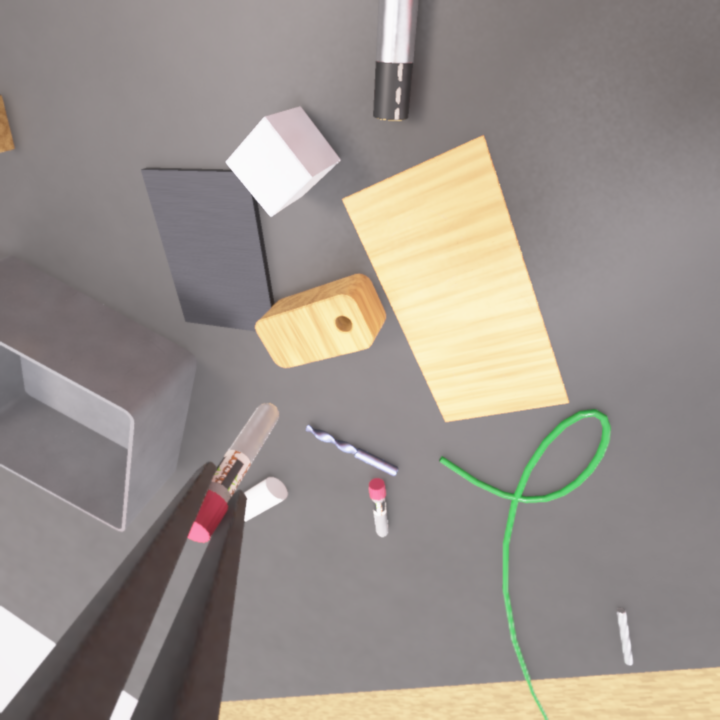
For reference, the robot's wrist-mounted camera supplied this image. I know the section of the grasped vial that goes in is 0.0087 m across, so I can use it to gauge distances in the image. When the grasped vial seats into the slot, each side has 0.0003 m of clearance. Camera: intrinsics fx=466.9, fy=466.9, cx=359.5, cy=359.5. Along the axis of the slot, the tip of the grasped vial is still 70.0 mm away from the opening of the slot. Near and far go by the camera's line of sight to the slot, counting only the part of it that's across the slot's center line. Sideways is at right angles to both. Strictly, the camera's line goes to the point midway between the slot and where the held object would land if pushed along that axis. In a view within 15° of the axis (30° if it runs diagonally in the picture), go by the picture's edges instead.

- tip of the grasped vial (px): (271, 407)
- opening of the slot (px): (343, 324)
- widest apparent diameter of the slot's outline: 19 px
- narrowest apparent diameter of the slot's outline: 15 px
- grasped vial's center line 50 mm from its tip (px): (198, 520)
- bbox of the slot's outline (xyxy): [334, 316, 352, 332]
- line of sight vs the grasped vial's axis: 50°
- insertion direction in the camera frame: [0.31, -0.54, 0.78]
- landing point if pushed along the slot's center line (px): (337, 318)
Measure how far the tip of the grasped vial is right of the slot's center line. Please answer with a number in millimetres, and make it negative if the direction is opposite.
-4.2
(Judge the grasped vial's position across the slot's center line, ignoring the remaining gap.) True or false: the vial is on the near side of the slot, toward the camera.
True
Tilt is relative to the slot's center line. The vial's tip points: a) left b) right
a
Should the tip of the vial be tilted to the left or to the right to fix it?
The tip should be tilted to the right.
